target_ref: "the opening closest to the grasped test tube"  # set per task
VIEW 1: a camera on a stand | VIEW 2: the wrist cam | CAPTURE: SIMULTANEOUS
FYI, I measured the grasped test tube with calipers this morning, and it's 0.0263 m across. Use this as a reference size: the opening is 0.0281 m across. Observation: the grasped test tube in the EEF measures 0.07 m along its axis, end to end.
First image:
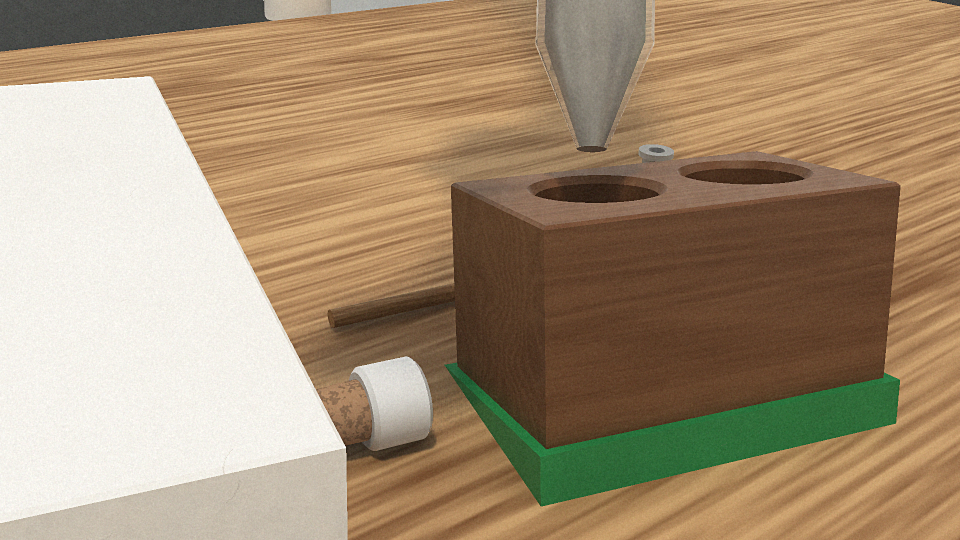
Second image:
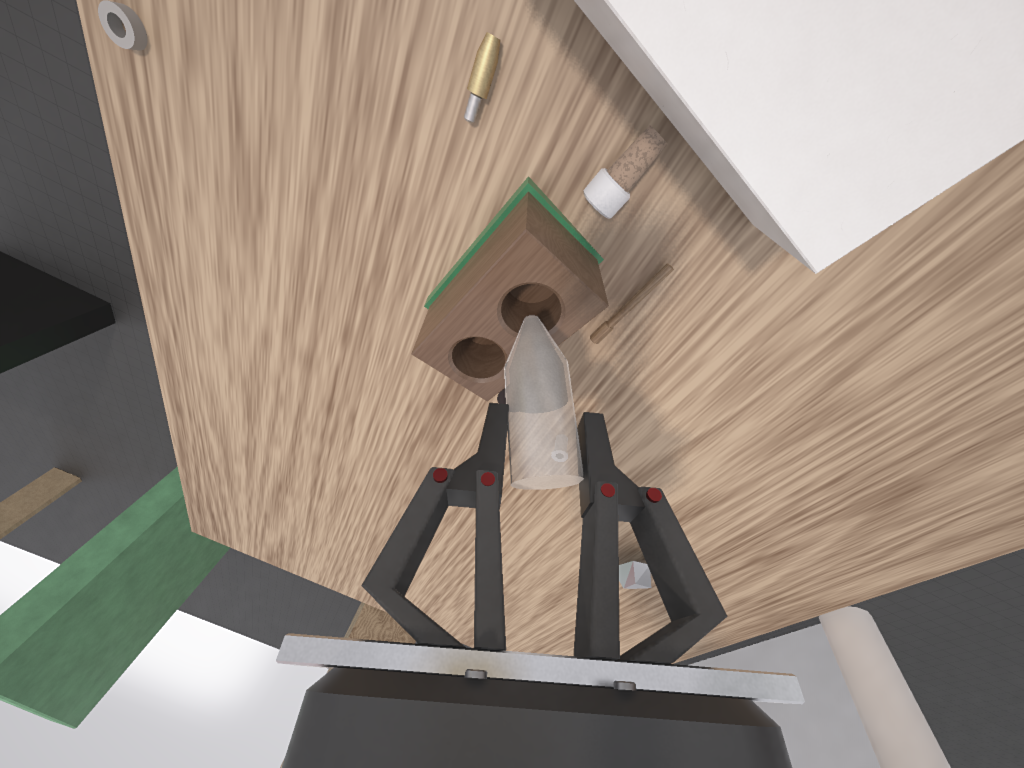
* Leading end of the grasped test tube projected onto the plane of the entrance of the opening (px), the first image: [591, 190]

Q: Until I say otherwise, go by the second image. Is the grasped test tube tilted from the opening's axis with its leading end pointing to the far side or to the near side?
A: Near side

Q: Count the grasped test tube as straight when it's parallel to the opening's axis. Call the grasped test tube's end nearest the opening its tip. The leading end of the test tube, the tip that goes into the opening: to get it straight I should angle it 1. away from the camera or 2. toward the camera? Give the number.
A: 1
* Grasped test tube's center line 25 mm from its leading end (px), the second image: [536, 370]
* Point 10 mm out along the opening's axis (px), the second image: [530, 325]

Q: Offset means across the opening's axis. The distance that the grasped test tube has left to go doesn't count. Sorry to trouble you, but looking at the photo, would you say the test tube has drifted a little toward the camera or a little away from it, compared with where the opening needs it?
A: toward
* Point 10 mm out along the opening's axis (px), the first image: [597, 143]

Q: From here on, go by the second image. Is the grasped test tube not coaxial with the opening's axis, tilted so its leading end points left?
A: Yes

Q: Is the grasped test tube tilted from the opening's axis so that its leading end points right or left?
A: Left
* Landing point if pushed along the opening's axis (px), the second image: [531, 308]
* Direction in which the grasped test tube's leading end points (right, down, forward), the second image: [-0.06, -0.90, 0.43]
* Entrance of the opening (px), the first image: [596, 188]
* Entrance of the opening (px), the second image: [531, 313]
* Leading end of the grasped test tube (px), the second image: [531, 319]
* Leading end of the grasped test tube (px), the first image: [591, 149]
